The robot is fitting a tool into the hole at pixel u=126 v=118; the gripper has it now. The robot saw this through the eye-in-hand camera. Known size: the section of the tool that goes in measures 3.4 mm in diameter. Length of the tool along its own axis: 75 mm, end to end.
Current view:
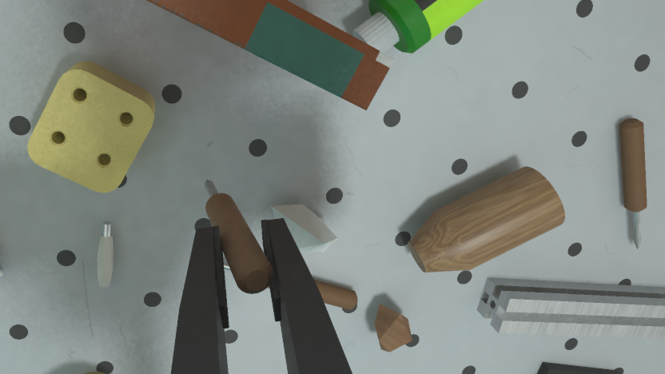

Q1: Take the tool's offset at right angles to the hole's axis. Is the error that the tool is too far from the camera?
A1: Yes

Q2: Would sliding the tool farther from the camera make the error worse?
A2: Yes

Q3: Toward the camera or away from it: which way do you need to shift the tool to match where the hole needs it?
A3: Toward

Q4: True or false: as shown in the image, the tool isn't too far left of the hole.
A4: True

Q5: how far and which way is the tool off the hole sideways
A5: 30.4 mm right

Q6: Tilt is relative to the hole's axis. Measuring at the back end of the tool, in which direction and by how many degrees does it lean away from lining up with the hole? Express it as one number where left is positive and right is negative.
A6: -6°

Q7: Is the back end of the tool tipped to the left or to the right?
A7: right

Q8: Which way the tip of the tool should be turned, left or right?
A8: It should be turned to the right.
